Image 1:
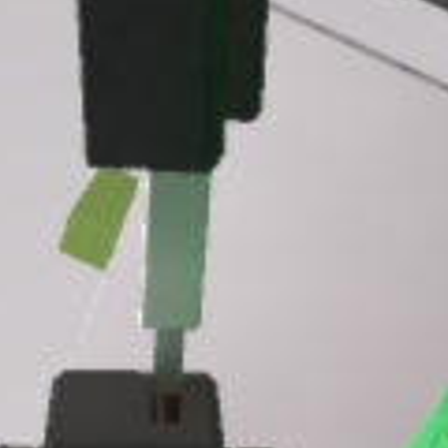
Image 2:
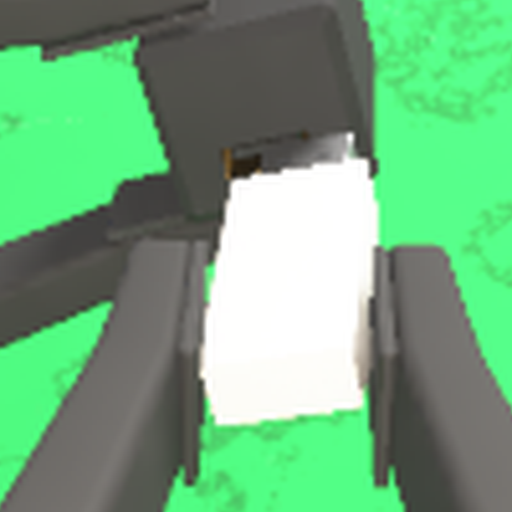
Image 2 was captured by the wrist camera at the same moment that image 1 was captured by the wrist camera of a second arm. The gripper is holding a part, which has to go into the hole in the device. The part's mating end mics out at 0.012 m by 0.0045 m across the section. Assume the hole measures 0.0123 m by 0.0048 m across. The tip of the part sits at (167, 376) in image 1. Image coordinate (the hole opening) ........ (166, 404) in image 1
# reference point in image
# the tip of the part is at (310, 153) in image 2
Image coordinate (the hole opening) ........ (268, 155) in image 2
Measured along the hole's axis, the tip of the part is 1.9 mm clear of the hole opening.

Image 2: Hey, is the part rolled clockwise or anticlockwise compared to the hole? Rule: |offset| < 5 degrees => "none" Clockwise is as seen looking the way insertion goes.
none

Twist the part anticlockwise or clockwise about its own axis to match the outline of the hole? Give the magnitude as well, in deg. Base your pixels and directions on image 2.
3 degrees anticlockwise

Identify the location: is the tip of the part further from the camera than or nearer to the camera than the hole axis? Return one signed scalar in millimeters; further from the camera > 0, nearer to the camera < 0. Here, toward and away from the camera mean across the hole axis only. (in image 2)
-1.7

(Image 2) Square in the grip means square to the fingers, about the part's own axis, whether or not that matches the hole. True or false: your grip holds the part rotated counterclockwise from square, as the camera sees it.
True

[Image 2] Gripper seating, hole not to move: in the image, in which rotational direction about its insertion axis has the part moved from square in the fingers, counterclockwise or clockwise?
Counterclockwise

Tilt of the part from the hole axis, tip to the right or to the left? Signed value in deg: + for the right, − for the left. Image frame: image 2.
2

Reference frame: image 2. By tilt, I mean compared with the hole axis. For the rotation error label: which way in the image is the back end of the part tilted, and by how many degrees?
Left, 2°

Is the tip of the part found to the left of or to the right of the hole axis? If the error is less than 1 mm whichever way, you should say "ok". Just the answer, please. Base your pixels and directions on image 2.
Right

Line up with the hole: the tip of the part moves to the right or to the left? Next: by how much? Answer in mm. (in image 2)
5.6 mm left

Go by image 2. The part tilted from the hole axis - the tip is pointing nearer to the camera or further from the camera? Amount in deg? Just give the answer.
2 degrees nearer
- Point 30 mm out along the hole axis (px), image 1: (171, 213)
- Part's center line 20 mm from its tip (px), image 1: (174, 256)
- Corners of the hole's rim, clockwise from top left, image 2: (219, 150), (307, 129), (316, 161), (229, 181)
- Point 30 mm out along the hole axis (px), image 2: (256, 265)
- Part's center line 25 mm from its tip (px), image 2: (298, 250)
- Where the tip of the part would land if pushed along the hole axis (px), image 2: (310, 147)
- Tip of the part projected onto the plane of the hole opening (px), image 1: (167, 386)

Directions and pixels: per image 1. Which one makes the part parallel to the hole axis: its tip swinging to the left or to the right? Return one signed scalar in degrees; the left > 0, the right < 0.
-2

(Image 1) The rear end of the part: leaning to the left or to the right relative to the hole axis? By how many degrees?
2 degrees right
